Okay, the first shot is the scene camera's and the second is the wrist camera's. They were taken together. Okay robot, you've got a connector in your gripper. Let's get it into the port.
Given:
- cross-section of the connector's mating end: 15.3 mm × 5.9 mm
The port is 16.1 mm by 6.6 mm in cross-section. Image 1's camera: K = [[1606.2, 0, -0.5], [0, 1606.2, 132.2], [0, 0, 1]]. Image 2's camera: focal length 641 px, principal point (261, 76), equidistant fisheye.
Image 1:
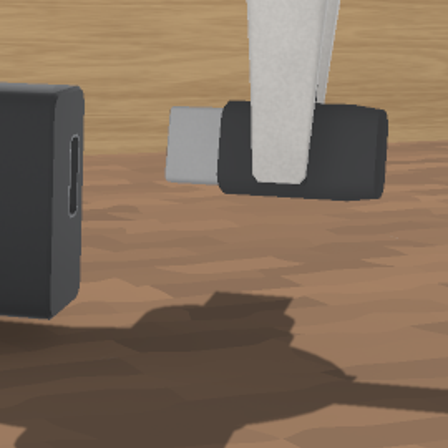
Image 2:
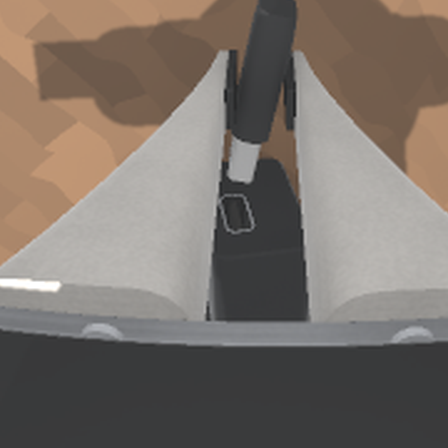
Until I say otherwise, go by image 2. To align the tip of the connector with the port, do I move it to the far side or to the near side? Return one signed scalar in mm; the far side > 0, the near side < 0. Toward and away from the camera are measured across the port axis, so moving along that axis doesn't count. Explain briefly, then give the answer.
Image 2: tip at (240, 165), port at (236, 212)
Image 1: tip at (172, 144), port at (73, 175)
Let g be the gap along the axis, d the offset away from image 2's camera, and s the offset to the right in image 2
s ≈ 1.2 mm
In image 2 it looks 11.8 mm out along the axis: 0.8 g + 0.6 d = 11.8
In image 1 it looks -7.5 mm across the axis (down is positive): 1.0 d - 0.02 s = -7.5
Solving: g = 20.4 mm, d = -7.5 mm
=> 7.5
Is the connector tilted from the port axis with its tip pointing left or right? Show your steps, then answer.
Tip at (240, 165)
30 mm back along its center line: (266, 55)
If it were straight, that would be at (240, 53)
The difference has a component of 26.3 px right
At about 4.39 px/mm, that's 26.3 / 4.39 = 6.0 mm
Its back end leans asin(6.0 / 30) = 12° that way, so its tip points left
=> Left
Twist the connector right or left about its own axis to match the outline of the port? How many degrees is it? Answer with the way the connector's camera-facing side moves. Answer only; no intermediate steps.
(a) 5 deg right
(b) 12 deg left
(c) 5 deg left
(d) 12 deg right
d
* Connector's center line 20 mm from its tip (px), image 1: (267, 148)
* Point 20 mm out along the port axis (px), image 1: (169, 181)
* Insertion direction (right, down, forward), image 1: [-0.96, -0.05, 0.27]
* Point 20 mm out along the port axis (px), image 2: (235, 150)
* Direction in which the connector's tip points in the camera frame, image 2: [-0.21, 0.89, 0.39]
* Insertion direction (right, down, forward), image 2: [-0.01, 0.91, 0.42]
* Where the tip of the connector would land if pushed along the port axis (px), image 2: (241, 229)
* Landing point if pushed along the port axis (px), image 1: (74, 139)
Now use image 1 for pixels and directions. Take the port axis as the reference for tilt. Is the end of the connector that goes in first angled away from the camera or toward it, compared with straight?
away
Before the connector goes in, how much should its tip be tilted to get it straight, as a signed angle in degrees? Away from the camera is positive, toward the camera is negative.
-12°
